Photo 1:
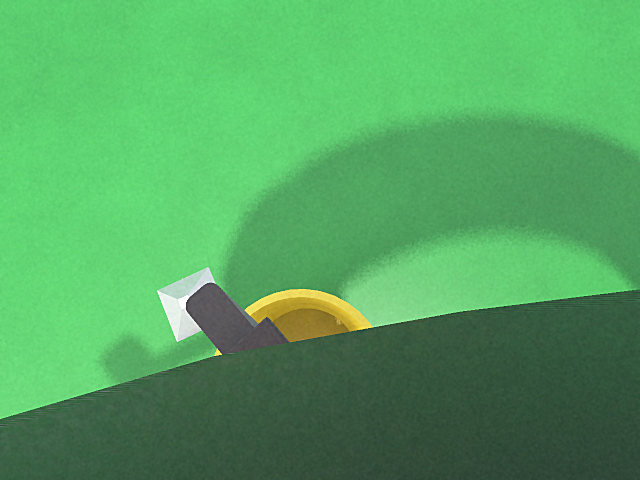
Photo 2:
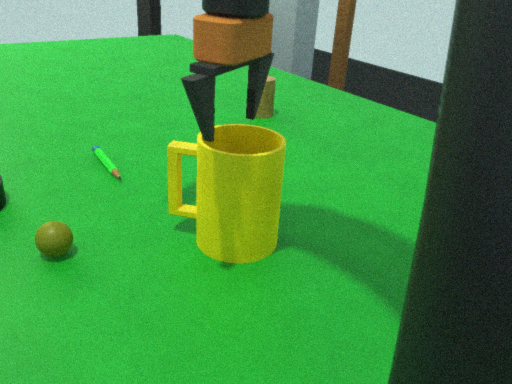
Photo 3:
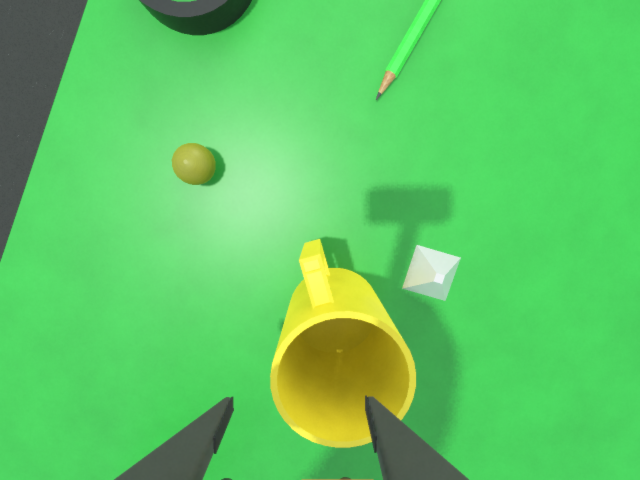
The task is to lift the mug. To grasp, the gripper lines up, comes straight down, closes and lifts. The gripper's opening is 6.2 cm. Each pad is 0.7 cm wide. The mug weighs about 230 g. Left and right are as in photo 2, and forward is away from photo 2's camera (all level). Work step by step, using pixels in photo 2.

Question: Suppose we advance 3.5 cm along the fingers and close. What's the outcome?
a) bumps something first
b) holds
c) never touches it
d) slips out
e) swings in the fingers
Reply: Open fingertips: [209, 182] and [247, 157]
Their height above the table: 8.2 cm
Way in: clear.
The fingers overlap it by 2.0 cm from their tips.
Width at the pads: 0.3 cm
Once gripped, the pads press on it head-on.
Weight: about 230 g
Center of mass: [232, 197], 3.5 cm horizontally from the middle of where it's gripped
The pads can hold that.
Answer: b
